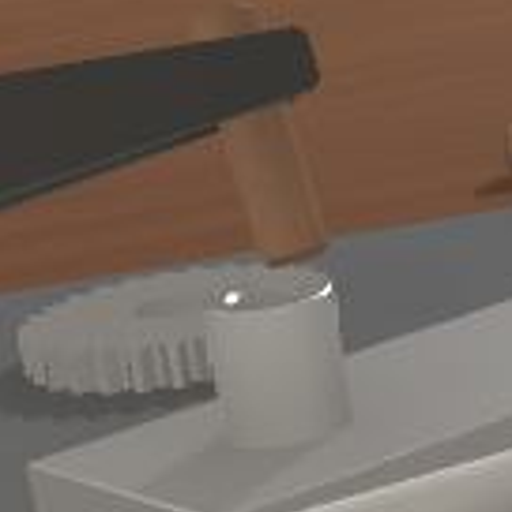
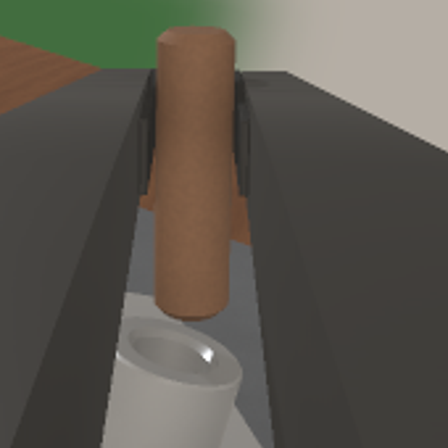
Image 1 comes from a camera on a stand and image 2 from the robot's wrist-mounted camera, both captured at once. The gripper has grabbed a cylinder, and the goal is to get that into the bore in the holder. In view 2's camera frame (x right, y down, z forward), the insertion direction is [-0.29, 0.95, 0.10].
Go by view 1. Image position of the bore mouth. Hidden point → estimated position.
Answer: [266, 293]

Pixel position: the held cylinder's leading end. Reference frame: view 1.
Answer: [298, 261]

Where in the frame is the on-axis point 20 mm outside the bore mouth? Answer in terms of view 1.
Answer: [242, 157]

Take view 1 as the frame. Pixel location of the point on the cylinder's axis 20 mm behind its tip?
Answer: [256, 126]

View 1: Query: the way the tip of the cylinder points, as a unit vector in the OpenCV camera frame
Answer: [0.29, 0.95, 0.11]

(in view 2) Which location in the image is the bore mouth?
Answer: [173, 349]

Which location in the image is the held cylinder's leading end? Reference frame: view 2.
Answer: [190, 309]

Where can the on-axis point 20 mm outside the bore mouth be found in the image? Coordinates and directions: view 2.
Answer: [219, 202]

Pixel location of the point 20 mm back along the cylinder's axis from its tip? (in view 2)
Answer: [193, 163]

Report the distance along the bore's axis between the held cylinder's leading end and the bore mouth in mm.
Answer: 3.8 mm

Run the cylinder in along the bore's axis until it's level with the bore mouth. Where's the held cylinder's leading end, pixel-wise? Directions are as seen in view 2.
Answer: [182, 336]

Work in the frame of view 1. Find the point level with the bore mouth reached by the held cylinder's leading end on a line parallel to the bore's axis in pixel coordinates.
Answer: [302, 287]

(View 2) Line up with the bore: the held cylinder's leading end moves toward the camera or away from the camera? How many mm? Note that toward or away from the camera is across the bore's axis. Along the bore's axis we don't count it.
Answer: 5.2 mm toward

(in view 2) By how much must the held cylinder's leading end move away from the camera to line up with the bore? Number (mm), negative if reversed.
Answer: -5.2

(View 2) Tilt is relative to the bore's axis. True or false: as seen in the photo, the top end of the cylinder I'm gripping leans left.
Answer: True

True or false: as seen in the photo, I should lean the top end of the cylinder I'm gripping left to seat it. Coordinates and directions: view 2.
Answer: False

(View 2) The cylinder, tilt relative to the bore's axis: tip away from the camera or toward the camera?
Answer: away
